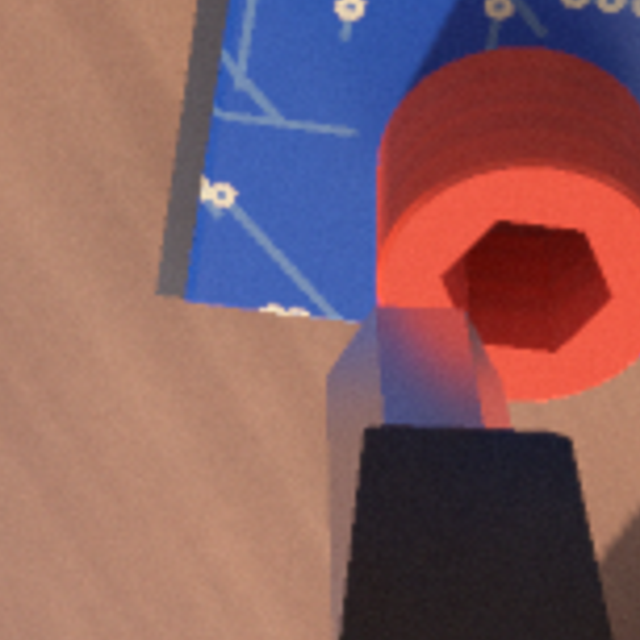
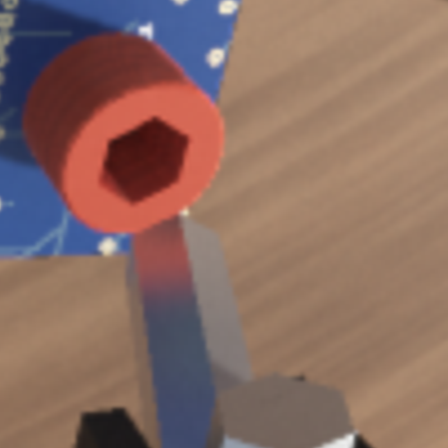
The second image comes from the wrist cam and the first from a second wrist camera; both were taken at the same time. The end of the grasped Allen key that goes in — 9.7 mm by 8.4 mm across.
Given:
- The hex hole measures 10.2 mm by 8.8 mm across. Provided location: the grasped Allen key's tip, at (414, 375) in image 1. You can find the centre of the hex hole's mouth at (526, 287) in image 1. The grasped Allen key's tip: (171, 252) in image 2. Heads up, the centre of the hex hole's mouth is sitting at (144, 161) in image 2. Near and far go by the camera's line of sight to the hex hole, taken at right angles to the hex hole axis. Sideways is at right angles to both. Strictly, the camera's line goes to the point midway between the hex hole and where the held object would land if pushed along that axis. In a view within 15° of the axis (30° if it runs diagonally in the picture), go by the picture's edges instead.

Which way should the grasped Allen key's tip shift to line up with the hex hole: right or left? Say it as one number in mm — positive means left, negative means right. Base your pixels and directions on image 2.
-3
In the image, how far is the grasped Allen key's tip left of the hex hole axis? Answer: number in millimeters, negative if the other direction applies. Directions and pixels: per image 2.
3
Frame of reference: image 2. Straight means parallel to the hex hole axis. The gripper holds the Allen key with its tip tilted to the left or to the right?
The tip is tilted to the right.
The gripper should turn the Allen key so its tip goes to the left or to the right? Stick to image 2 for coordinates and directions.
So the tip goes to the left.
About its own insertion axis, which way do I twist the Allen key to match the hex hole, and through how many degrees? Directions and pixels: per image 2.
Clockwise, through 5 degrees.
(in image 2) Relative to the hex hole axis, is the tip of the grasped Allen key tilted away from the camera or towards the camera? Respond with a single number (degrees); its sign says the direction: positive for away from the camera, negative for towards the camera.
11
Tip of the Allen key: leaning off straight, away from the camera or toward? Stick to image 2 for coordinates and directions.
Away
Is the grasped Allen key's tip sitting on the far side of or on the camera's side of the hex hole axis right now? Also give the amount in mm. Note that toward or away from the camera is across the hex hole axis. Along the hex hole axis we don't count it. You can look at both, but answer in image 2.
Far side, 6 mm
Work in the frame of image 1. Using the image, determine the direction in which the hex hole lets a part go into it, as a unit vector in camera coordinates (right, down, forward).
[-0.05, -0.48, 0.88]
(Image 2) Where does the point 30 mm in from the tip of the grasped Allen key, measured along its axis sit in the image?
(204, 436)
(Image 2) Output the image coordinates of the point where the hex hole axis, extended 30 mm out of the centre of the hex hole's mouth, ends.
(270, 322)
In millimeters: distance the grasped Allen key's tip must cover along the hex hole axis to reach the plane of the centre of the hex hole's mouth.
7 mm
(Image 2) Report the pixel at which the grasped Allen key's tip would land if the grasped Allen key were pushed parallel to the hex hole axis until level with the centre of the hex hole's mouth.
(144, 215)
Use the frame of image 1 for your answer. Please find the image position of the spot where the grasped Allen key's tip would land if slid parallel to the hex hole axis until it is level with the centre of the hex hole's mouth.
(413, 295)
